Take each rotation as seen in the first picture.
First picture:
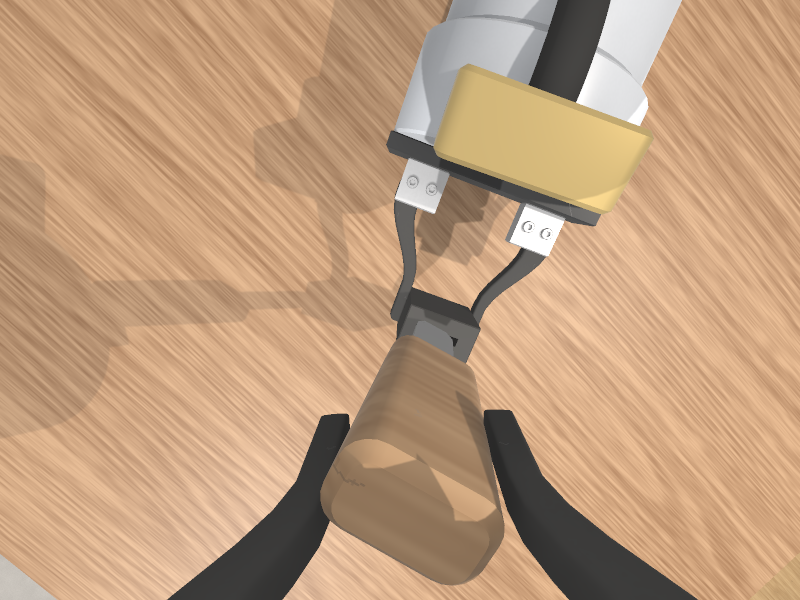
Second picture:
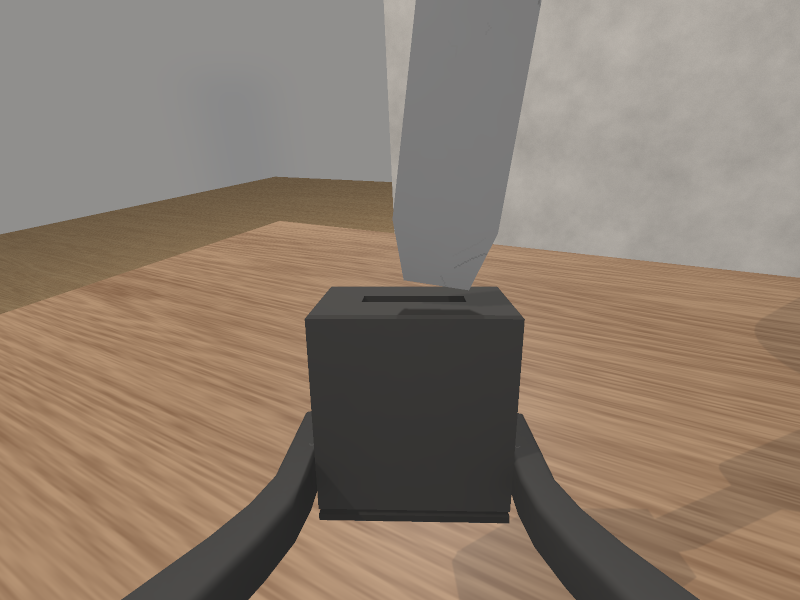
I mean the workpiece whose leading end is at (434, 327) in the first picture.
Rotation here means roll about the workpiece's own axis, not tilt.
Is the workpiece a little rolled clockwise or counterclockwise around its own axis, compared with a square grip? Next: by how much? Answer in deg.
Clockwise, 30 deg

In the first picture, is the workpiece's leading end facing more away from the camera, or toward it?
Away
